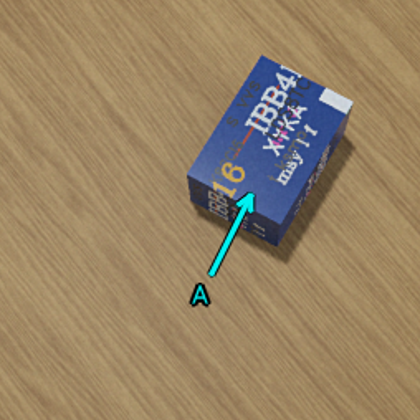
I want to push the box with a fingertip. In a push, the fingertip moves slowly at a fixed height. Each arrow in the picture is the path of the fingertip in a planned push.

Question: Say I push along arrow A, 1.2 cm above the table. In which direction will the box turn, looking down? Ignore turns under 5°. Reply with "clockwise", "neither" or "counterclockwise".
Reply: neither
